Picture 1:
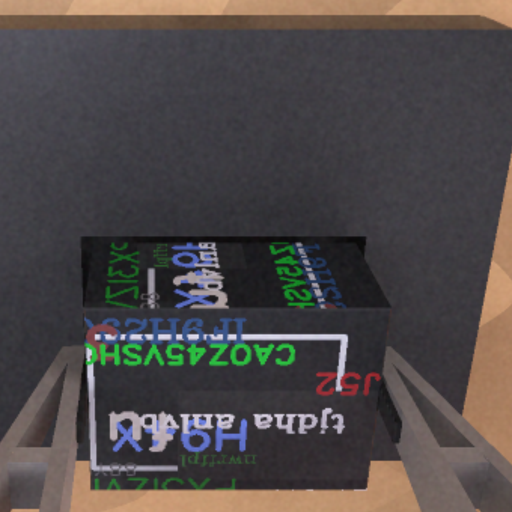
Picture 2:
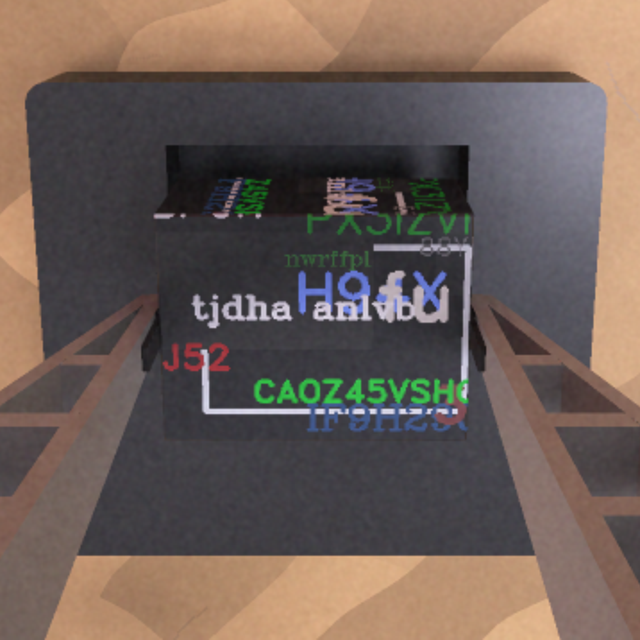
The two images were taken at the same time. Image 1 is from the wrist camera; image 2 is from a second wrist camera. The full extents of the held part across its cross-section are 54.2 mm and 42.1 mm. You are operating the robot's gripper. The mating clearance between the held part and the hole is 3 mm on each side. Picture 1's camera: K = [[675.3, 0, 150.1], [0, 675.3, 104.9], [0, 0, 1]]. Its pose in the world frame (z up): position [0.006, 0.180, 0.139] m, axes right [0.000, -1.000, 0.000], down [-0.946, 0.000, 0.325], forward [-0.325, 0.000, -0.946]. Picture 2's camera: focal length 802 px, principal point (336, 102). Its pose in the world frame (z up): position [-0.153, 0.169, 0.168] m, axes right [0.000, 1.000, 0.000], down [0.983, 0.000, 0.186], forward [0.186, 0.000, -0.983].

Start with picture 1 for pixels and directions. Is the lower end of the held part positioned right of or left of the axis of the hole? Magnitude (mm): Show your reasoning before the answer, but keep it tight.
Leading end at (221, 327), hole at (219, 332)
Gap along the axis ≈ 2.1 mm
Pushed straight in, it lands at (220, 321)
Its miss has a component of 2.1 px right
Scale that way ≈ 4.53 px/mm
Offset = 2.1 / 4.53 = 0.5 mm
So: 0.5 mm right
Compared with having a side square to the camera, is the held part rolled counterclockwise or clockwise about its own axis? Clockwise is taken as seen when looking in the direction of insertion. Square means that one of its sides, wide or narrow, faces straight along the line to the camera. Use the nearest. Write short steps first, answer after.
Across its leading end, its midline runs from (96, 327) to (345, 327)
Square to the camera, that would run from (98, 343) to (345, 310)
So it's rolled about 9° clockwise
So: clockwise
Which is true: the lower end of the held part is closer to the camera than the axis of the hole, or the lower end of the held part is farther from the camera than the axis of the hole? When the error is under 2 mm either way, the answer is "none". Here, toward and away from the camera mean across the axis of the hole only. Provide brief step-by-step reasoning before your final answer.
Picture 1: leading end at (221, 327), hole at (219, 332)
Picture 2: leading end at (317, 278), hole at (317, 260)
Let g be the gap along the axis, d the offset away from picture 1's camera, and s the offset to the right in picture 1
s ≈ 0.5 mm
In picture 1 it looks -1.0 mm out along the axis: 0.61 g + 0.79 d = -1.0
In picture 2 it looks 3.5 mm out along the axis: 0.37 g - 0.91 d + 0.2 s = 3.5
Solving: g = 2.1 mm, d = -2.9 mm
So: closer
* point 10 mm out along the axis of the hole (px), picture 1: (224, 363)
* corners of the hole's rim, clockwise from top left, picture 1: (80, 236), (366, 236), (345, 418), (87, 418)
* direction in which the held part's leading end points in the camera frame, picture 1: [0.00, -0.33, 0.95]
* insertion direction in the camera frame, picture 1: [0.00, -0.33, 0.95]
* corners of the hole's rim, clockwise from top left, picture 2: (165, 145), (469, 145), (462, 369), (174, 369)
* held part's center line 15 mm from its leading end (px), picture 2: (315, 311)
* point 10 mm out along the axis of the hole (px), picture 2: (316, 280)
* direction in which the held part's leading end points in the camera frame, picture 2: [0.00, -0.19, 0.98]
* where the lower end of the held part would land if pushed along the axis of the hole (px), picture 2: (318, 274)
